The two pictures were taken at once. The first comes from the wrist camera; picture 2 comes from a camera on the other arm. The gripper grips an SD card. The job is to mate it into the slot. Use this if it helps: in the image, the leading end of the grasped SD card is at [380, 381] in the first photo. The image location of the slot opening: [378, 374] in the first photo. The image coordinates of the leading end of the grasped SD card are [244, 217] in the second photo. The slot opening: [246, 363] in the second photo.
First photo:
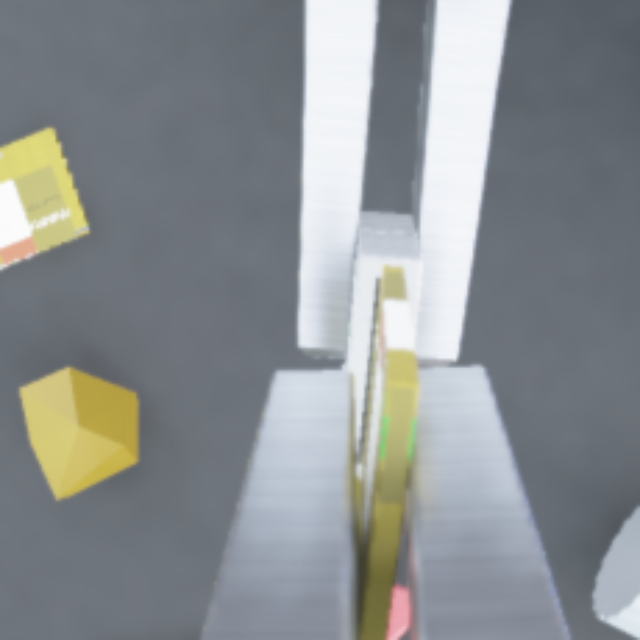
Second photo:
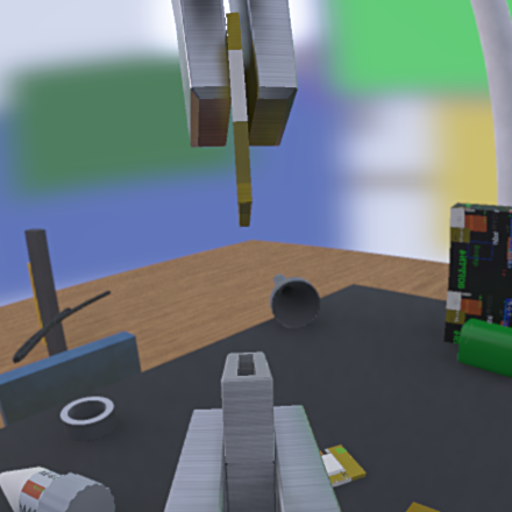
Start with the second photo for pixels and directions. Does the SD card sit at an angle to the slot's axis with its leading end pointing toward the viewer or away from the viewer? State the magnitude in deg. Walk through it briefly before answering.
If it were straight, the SD card would be seen about 99° from end-on
It's seen about 99° from end-on
Its back end leans 99 - 99 = 0°
=> 0°
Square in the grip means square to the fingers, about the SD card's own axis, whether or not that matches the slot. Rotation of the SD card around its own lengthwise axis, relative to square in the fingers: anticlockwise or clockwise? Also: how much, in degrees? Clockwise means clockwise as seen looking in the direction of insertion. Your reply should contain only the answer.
Clockwise, 7°
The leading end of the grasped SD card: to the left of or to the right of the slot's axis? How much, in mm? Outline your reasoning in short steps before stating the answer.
Leading end at [244, 217], slot at [246, 363]
Gap along the axis ≈ 25.6 mm
Pushed straight in, it lands at [252, 371]
Its miss has a component of 5.4 px to the right
Scale that way ≈ 5.68 px/mm
Offset = 5.4 / 5.68 = 1.0 mm
=> Right, 1.0 mm
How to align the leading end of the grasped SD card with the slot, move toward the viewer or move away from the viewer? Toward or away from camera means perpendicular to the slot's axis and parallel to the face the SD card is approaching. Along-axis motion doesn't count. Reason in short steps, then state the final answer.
The second photo: leading end at [244, 217], slot at [246, 363]
The first photo: leading end at [380, 381], slot at [378, 374]
Let g be the gap along the axis, d the offset away from the second photo's camera, and s the offset to the right in the second photo
s ≈ 1.0 mm
In the second photo it looks 23.9 mm out along the axis: 0.99 g + 0.16 d = 23.9
In the first photo it looks 0.7 mm out along the axis: 0.35 g + 0.93 d - 0.12 s = 0.7
Solving: g = 25.6 mm, d = -8.7 mm
=> Away
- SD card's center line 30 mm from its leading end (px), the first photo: [385, 525]
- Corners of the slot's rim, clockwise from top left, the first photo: [376, 277], [401, 279], [380, 466], [356, 464]
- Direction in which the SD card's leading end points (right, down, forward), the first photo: [0.03, -0.11, 0.99]
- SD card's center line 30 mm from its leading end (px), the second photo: [234, 57]
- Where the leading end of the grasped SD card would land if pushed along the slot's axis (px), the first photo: [378, 306]
